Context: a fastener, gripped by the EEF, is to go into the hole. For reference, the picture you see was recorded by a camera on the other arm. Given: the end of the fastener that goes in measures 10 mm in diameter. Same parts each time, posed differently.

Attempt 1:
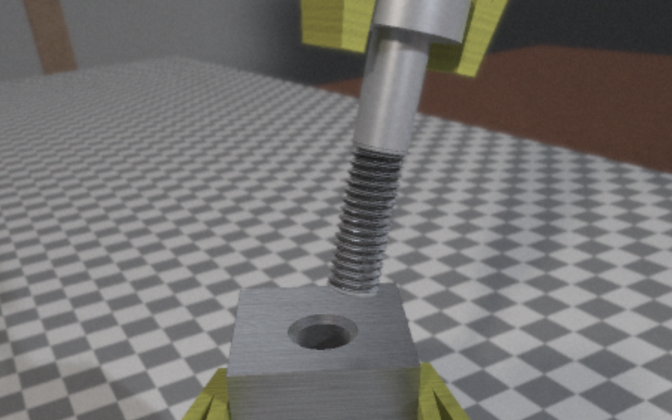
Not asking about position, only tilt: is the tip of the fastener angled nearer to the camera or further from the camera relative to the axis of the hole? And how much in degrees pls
9° nearer

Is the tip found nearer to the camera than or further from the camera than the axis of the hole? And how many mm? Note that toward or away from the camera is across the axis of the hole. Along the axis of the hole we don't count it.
2.8 mm nearer

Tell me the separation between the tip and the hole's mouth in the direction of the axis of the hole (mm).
10.4

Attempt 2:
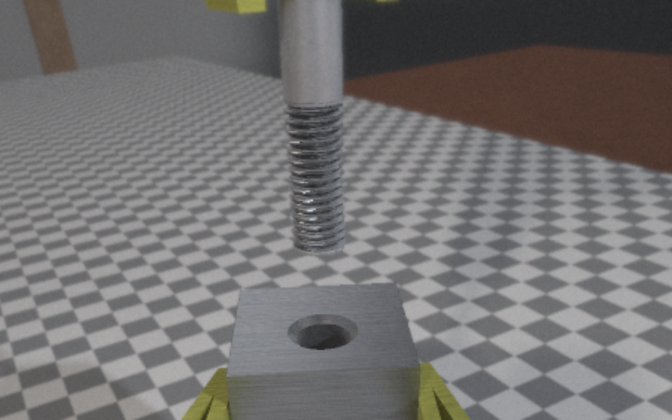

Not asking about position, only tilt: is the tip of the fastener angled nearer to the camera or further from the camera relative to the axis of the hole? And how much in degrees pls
0°

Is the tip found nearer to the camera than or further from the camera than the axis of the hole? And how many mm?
0.1 mm further

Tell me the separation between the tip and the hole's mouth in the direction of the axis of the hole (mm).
17.9

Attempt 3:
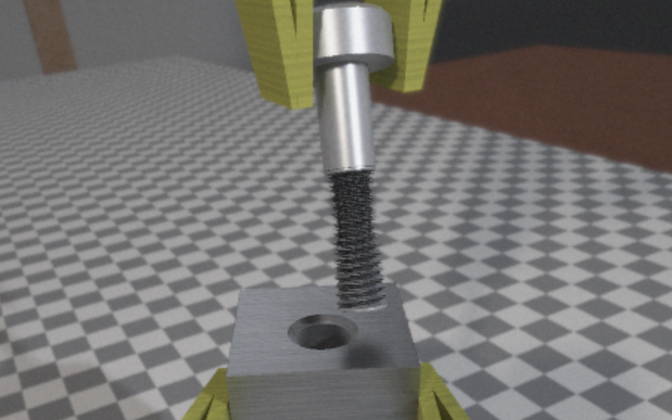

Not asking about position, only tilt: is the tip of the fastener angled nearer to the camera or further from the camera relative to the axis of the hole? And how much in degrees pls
20° nearer

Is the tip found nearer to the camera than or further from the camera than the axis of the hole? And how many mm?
1.6 mm nearer

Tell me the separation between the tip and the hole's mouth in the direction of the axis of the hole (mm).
5.6

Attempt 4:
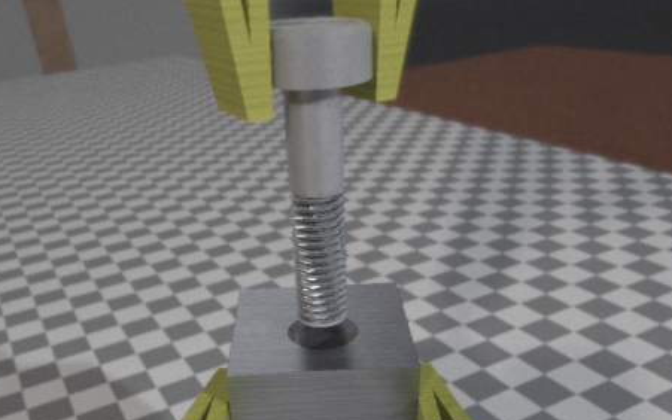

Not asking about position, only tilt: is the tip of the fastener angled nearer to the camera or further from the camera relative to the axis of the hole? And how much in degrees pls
0°

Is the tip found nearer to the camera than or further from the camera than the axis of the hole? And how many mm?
0.0 mm

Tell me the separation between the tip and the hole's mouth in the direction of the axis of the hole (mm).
3.4
